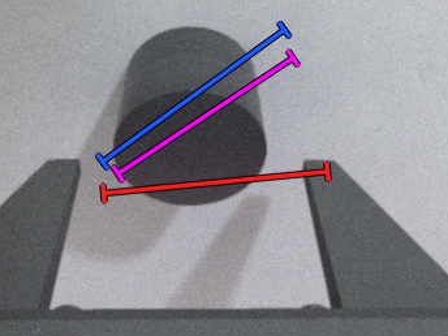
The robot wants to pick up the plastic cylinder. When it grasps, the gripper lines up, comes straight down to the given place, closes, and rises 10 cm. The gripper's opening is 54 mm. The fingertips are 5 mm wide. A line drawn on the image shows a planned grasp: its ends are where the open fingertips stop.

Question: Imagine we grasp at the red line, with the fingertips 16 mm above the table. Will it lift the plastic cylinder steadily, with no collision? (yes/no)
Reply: no
